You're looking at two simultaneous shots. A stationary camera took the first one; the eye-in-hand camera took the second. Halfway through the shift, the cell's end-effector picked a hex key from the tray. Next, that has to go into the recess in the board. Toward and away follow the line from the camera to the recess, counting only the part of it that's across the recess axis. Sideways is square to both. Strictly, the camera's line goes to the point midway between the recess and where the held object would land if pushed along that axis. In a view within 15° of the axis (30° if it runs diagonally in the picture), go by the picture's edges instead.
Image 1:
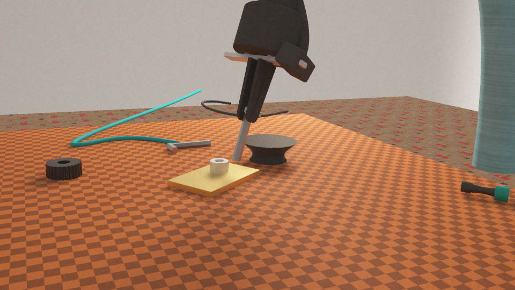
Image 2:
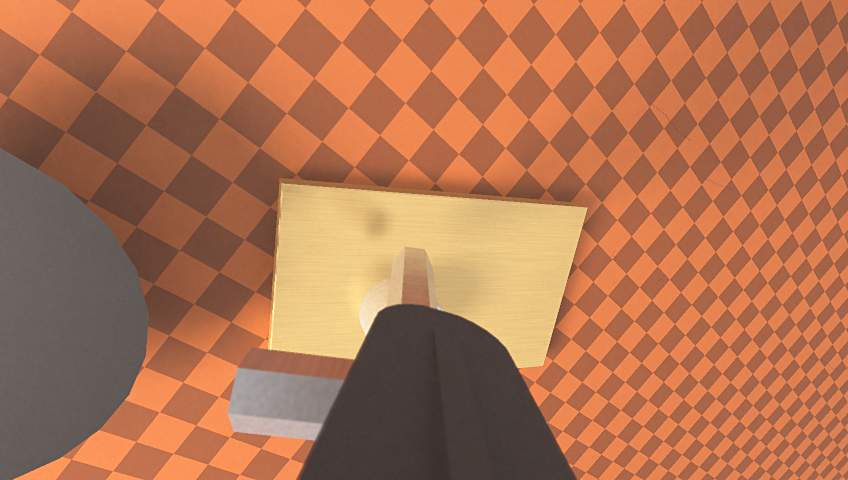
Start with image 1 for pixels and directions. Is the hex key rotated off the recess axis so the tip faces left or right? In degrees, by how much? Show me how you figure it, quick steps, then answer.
Tip at [235, 161]
30 mm back along its center line: [242, 135]
If it were straight, that would be at [236, 135]
The difference has a component of 6.6 px right
At about 0.88 px/mm, that's 6.6 / 0.88 = 7.5 mm
Its tail end leans asin(7.5 / 30) = 14° that way, so its tip points left
Final answer: 14° left
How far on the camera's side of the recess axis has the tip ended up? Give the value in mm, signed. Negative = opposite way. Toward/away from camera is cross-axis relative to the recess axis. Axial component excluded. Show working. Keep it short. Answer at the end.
Image 1: tip at [235, 161], recess at [219, 160]
Image 2: tip at [412, 263], recess at [409, 332]
Let g be the gap along the axis, d the offset away from image 1's camera, and s the offset to the right in image 1
s ≈ 19.2 mm
In image 1 it looks -0.4 mm out along the axis: 0.96 g + 0.28 d - 0.01 s = -0.4
In image 2 it looks 9.7 mm across the axis (right is positive): -1.0 d + 0.02 s = 9.7
Solving: g = 2.5 mm, d = -9.3 mm
Final answer: 9.3
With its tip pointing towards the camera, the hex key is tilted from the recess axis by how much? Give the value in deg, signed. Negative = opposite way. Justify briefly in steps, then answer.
If it were straight, the hex key would be seen about 73° from end-on
It's seen about 89° from end-on
Its tail end leans 89 - 73 = 16° away from the camera, so its tip points towards the camera
Final answer: 16
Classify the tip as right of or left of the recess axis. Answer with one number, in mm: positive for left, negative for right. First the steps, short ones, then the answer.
Tip at [235, 161], recess at [219, 160]
Gap along the axis ≈ 2.4 mm
Pushed straight in, it lands at [235, 163]
Its miss has a component of 16.7 px right
Scale that way ≈ 0.87 px/mm
Offset = 16.7 / 0.87 = 19.2 mm
Final answer: -19.2
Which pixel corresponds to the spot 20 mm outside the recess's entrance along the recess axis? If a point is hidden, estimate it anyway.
[219, 143]
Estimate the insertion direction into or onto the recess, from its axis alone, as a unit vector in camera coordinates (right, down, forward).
[-0.03, 0.97, 0.25]
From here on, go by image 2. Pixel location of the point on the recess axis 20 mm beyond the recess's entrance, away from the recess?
[437, 376]
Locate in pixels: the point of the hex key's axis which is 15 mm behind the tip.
[412, 284]
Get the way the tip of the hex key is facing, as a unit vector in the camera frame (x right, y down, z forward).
[-0.02, -0.25, 0.97]
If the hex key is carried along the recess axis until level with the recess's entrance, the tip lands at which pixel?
[409, 259]
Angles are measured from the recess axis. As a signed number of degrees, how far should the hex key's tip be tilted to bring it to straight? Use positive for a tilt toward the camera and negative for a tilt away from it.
+16°
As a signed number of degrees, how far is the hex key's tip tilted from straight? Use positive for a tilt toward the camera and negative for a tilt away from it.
-16°
